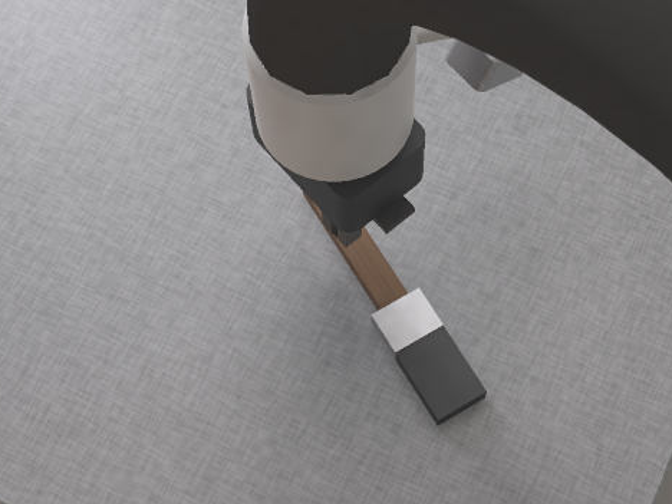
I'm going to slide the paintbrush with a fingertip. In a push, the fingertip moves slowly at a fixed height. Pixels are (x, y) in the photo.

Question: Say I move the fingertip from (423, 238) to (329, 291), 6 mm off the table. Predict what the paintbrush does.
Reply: It slides, and turns counterclockwise by about 30° (seen from above).
